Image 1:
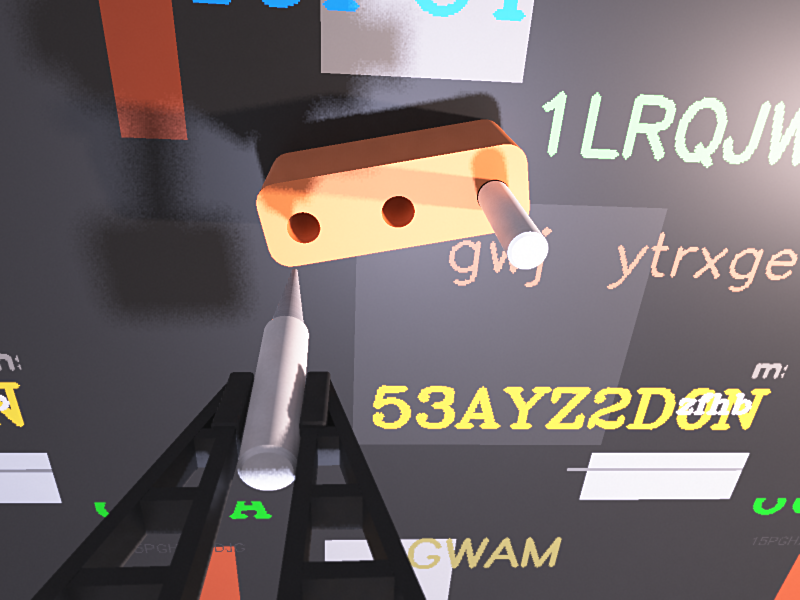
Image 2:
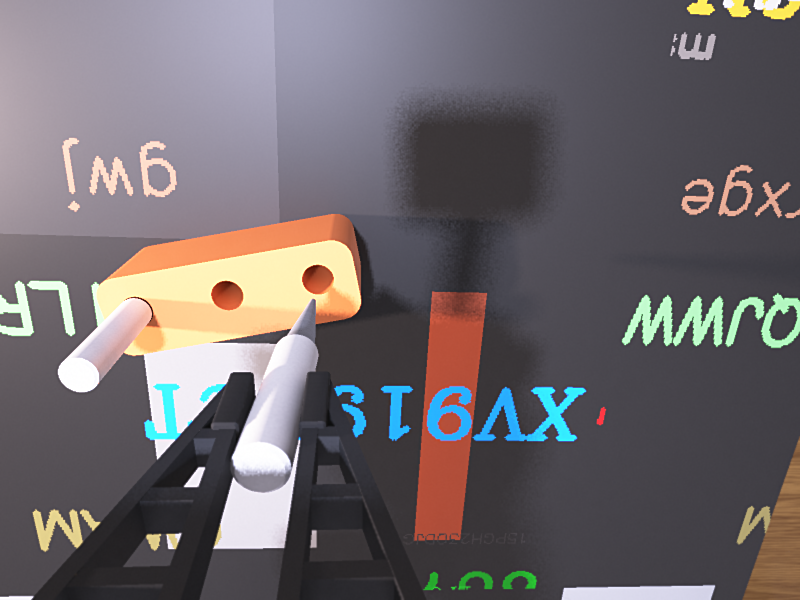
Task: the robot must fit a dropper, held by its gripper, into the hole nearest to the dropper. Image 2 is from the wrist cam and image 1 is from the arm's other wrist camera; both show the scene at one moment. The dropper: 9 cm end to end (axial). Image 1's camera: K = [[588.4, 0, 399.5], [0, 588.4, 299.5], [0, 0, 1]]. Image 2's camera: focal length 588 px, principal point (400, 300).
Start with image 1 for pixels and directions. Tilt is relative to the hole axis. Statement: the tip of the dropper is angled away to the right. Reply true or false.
false

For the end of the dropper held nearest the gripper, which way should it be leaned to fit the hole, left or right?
left

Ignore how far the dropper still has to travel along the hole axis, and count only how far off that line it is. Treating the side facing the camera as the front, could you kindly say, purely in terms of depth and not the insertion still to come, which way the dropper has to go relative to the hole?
Toward the front

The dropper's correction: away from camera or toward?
Toward the camera.

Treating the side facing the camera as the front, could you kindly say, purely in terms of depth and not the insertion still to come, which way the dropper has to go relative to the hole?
Toward the front
